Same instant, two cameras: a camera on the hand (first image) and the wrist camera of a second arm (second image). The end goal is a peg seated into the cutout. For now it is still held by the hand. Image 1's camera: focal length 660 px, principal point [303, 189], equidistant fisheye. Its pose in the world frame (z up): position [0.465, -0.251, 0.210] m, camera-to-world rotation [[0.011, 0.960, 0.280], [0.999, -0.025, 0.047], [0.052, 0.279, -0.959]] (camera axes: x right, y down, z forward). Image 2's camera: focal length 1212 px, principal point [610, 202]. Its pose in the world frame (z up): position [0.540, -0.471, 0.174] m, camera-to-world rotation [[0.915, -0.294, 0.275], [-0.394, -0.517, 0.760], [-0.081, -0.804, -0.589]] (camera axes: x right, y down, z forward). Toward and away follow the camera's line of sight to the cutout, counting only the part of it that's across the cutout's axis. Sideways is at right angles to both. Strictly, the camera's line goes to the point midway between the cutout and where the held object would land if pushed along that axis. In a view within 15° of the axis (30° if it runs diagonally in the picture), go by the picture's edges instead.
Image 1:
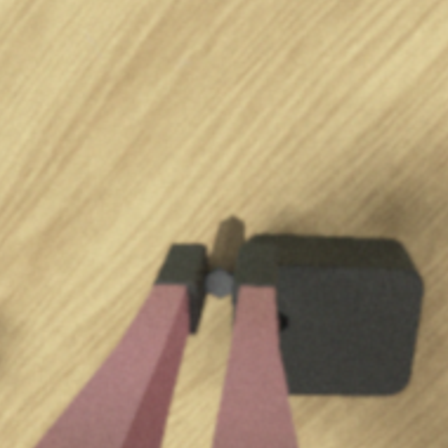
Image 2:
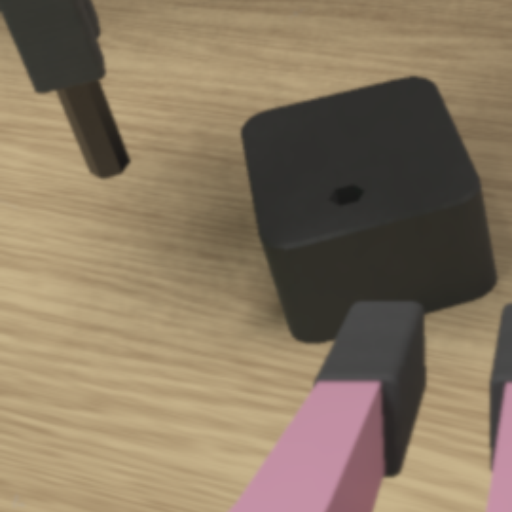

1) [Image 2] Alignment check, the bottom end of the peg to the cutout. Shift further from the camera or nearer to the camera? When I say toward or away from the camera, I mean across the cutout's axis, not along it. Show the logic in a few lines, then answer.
Image 2: tip at [111, 169], cutout at [346, 195]
Image 1: tip at [232, 228], cutout at [277, 322]
Let g be the gap along the axis, d the offset away from image 2's camera, and s the offset to the right in image 2
s ≈ -41.2 mm
In image 2 it looks 15.1 mm out along the axis: 0.83 g + 0.55 d + 0.05 s = 15.1
In image 1 it looks -10.4 mm across the axis (right is positive): 1.0 d = -10.4
Solving: g = 27.6 mm, d = -10.4 mm
Answer: Further
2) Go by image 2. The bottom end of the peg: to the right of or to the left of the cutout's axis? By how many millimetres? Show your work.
Tip at [111, 169], cutout at [346, 195]
Gap along the axis ≈ 27.6 mm
Pushed straight in, it lands at [156, 283]
Its miss has a component of 207.8 px to the left
Scale that way ≈ 5.05 px/mm
Offset = 207.8 / 5.05 = 41.1 mm
Answer: 41.1 mm left
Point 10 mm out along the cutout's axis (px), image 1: [278, 337]
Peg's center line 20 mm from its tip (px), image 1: [225, 258]
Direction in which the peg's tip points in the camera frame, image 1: [-0.02, -0.28, 0.96]
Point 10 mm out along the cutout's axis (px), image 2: [336, 156]
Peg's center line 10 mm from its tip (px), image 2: [93, 124]
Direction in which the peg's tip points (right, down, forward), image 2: [0.07, 0.79, 0.61]
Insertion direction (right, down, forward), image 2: [0.08, 0.80, 0.59]
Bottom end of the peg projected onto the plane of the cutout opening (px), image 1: [237, 196]
